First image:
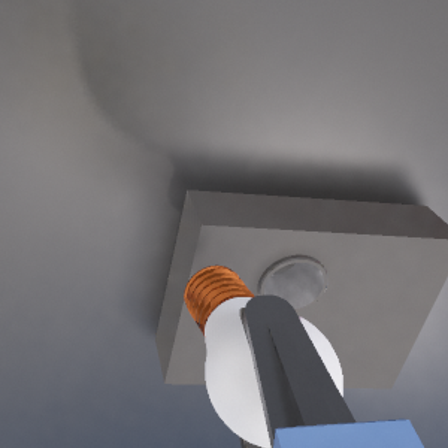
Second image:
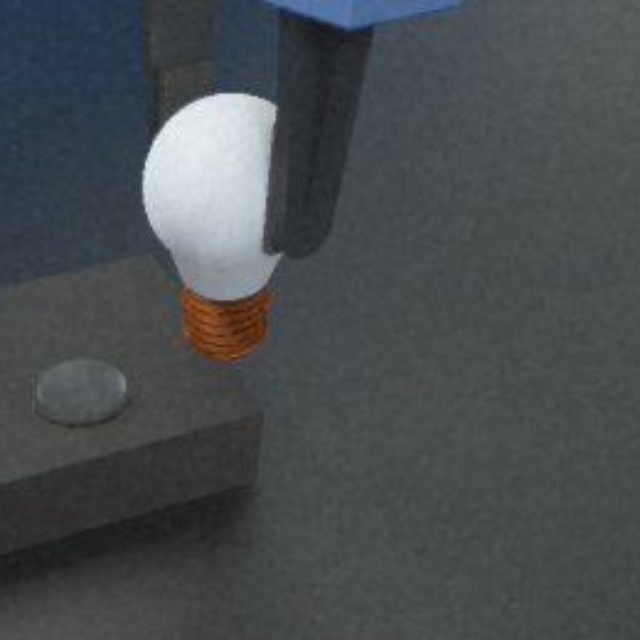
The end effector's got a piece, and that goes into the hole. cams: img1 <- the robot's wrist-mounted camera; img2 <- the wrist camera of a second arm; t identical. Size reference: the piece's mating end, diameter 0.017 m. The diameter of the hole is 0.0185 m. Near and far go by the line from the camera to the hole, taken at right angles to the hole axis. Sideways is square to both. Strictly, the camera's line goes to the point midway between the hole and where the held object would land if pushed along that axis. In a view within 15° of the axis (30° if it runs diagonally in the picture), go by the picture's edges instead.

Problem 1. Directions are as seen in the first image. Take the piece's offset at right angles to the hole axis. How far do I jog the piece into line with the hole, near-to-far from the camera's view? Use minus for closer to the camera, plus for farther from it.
+20 mm

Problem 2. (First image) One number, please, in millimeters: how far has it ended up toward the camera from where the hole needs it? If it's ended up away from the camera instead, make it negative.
+20 mm

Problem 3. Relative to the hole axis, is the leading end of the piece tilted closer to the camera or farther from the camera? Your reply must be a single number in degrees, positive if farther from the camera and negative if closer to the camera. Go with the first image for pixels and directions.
5

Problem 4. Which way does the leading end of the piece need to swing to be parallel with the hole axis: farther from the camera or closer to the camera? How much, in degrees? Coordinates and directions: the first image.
closer, 5°

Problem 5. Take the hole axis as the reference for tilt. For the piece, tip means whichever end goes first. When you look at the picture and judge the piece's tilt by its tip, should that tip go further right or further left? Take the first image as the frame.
The tip should go further right.

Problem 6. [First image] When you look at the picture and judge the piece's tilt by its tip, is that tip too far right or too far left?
The tip is too far left.

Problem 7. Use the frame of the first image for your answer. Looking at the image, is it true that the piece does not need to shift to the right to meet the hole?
No

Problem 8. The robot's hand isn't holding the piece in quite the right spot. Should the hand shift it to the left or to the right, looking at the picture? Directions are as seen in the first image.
It should shift it to the right.

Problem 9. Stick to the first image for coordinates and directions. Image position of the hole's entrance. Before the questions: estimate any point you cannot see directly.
(294, 287)

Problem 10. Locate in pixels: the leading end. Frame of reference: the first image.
(211, 290)

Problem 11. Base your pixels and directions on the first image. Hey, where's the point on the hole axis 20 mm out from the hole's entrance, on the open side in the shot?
(322, 335)

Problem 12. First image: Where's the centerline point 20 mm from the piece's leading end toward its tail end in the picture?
(241, 333)

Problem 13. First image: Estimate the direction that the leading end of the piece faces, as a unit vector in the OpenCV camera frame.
[-0.19, -0.31, 0.93]

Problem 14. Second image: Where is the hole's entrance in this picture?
(81, 387)

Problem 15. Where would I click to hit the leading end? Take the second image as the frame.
(224, 330)

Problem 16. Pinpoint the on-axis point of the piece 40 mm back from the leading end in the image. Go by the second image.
(228, 162)

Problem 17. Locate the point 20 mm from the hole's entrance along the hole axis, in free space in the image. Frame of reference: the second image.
(73, 306)

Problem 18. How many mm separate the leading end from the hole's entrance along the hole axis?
10 mm

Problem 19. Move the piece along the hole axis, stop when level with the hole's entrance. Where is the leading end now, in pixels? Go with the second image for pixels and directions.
(222, 367)

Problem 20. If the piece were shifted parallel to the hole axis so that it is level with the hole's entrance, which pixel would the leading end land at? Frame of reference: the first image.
(203, 269)
